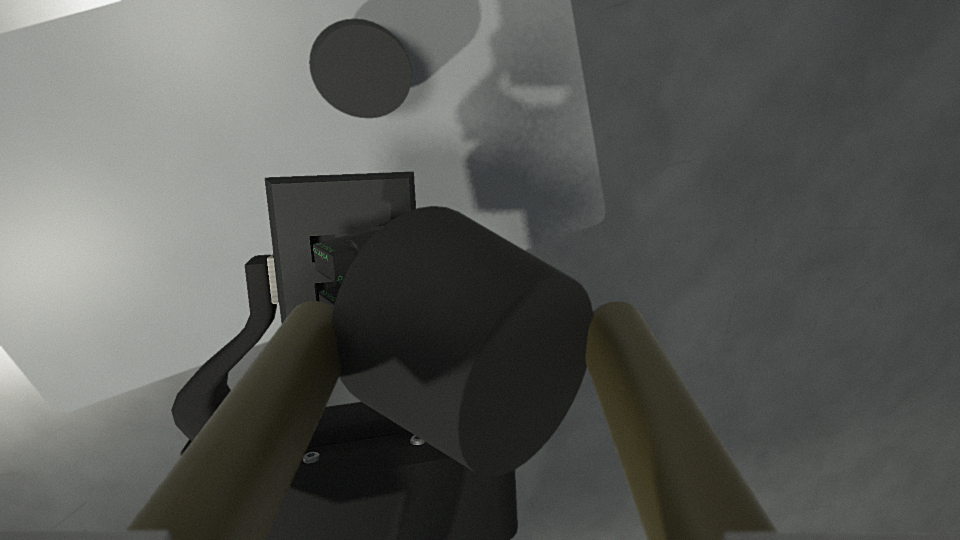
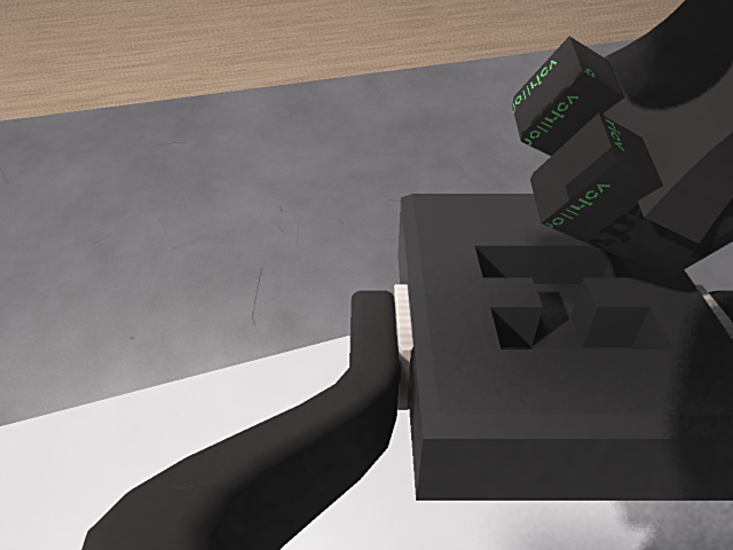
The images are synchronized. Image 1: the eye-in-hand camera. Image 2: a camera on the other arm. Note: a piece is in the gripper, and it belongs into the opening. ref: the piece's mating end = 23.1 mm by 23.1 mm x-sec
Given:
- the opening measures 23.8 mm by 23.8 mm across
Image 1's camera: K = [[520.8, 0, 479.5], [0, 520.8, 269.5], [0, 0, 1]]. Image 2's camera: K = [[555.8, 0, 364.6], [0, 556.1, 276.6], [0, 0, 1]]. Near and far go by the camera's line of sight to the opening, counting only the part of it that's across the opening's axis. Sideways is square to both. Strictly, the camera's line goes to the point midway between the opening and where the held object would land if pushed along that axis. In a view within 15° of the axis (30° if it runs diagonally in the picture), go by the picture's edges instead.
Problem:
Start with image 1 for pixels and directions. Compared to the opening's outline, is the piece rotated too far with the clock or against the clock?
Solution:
against
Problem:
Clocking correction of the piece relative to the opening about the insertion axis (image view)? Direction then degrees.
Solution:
CW 4 deg
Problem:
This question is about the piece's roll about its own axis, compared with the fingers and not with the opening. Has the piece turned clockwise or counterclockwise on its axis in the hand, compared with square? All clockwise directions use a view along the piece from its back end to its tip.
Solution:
clockwise
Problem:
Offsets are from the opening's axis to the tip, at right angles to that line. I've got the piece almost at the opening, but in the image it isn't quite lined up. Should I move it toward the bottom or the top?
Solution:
bottom
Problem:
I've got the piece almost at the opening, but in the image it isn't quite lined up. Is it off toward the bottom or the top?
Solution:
top
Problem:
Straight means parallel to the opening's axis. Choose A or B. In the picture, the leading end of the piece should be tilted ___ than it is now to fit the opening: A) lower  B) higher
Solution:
A
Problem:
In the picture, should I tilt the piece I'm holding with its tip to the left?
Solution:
No
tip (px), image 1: [351, 269]
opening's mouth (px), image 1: [351, 269]
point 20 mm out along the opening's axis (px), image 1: [352, 281]
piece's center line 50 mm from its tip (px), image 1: [465, 338]
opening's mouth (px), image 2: [563, 292]
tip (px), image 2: [585, 188]
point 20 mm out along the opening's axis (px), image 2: [598, 177]
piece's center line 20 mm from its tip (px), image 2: [721, 78]
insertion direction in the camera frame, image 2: [0.00, 0.77, 0.64]
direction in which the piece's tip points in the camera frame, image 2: [-0.49, 0.51, 0.71]
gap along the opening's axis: 16 mm
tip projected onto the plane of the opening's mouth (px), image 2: [558, 279]
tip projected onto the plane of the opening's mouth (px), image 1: [350, 260]
